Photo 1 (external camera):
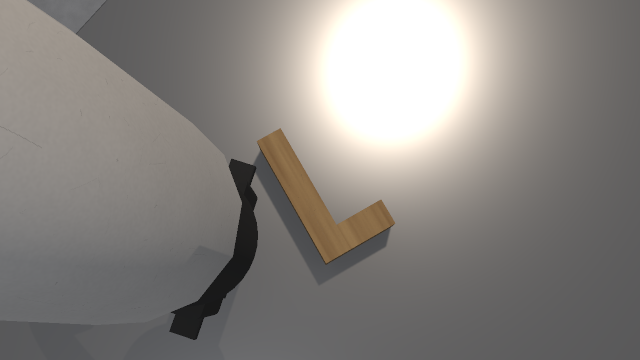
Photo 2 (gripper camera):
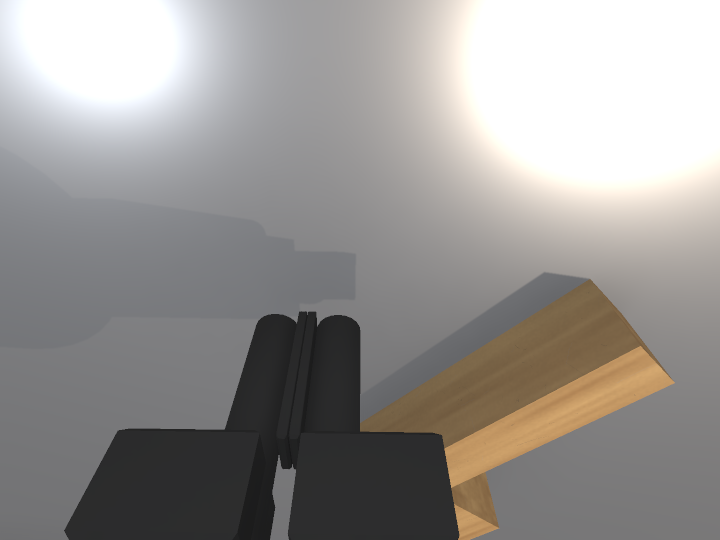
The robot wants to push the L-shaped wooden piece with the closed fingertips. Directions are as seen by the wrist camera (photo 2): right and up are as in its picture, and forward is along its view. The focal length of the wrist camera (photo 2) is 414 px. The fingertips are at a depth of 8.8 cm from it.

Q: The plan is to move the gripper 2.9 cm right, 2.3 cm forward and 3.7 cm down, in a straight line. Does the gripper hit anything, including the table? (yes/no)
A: yes

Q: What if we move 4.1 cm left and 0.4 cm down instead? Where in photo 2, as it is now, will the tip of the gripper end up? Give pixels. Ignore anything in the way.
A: [118, 347]
